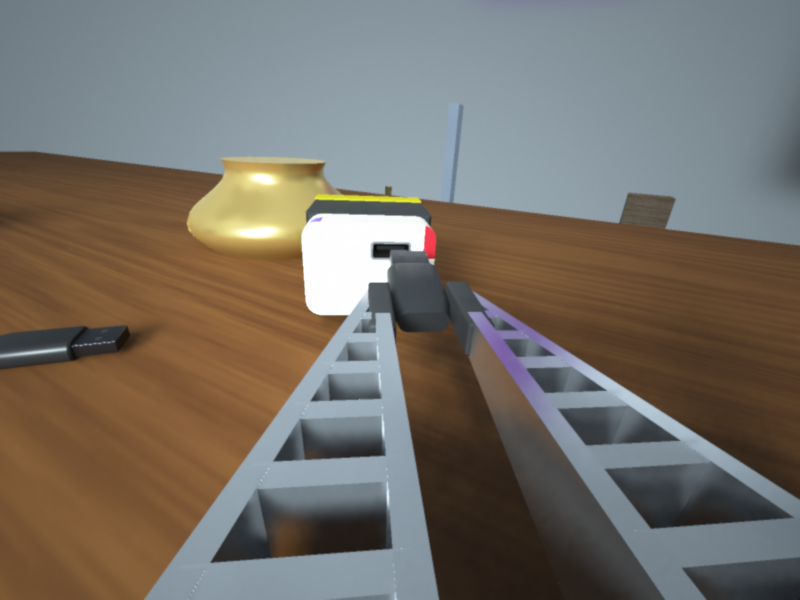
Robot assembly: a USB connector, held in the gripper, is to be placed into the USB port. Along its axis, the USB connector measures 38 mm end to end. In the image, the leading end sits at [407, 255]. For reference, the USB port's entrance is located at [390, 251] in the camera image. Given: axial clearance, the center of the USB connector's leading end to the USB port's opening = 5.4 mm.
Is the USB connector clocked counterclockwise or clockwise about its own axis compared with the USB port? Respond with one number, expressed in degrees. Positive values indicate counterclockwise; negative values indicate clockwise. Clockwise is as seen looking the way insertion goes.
1
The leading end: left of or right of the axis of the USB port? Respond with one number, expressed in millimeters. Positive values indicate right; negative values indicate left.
5.0
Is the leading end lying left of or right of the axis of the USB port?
Right
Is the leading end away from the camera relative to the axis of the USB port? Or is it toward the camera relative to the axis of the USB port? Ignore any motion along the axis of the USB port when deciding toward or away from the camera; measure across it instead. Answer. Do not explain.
Away
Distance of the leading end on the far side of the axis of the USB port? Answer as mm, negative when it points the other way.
1.8
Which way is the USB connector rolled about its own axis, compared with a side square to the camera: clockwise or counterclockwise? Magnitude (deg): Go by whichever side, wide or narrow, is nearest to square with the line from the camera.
Clockwise, 16°
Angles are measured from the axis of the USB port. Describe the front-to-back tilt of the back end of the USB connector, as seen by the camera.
Leaning away from the camera
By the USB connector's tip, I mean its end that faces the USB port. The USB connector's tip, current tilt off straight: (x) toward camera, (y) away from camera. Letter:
x
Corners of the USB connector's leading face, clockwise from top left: [389, 249], [425, 249], [424, 261], [389, 261]
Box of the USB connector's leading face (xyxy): [389, 249, 425, 261]
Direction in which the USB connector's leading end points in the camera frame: [-0.09, -0.55, 0.83]
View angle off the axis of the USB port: 17°
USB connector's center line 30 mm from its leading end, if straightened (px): [420, 290]
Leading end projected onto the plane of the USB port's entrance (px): [405, 251]
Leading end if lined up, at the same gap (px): [391, 255]
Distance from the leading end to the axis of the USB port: 5.3 mm
